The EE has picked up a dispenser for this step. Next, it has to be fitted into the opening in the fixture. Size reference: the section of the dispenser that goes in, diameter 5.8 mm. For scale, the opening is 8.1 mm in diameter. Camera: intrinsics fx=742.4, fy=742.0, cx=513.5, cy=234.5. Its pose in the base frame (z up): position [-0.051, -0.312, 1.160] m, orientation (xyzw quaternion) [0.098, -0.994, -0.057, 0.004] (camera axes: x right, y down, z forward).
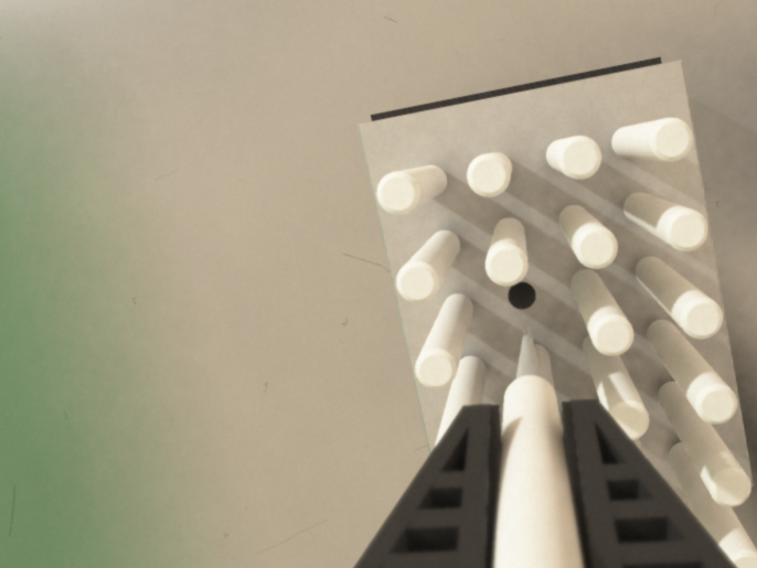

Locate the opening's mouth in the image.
x=521, y=295
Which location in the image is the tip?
x=526, y=327
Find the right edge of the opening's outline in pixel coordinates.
x=535, y=295
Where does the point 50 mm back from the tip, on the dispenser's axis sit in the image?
x=530, y=399
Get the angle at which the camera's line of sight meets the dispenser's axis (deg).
13.7 deg
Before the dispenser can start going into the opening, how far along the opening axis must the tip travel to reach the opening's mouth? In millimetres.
Unclear when looking along the axis: probably 22 to 45 mm. A side view would help.
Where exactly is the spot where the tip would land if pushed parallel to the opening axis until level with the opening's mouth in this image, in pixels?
x=524, y=294
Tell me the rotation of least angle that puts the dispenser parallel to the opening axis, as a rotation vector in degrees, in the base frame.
[0, 0, 0]
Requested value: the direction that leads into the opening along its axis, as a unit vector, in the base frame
[0.00, 0.00, -1.00]
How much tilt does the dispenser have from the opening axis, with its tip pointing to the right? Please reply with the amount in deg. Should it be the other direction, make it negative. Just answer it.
0.2
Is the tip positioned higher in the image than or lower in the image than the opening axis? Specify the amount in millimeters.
higher, 0.4 mm
